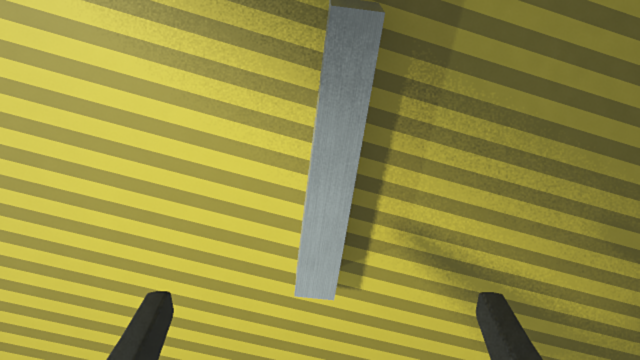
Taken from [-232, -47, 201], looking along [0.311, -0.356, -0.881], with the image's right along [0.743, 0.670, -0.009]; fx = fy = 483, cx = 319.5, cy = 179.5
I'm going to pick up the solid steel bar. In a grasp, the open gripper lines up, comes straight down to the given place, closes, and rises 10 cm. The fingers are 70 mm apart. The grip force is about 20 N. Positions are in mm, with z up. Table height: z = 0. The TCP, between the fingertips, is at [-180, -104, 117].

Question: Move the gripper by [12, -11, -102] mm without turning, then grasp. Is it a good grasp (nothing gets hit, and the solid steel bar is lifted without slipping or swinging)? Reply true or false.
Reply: true

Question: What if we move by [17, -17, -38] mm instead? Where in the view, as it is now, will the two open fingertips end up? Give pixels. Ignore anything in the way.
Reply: [218, 278] and [435, 278]

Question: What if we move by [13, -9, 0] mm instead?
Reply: [197, 350] and [483, 351]

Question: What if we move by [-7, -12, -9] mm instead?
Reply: [132, 287] and [411, 288]

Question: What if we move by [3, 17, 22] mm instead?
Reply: [208, 342] and [599, 344]
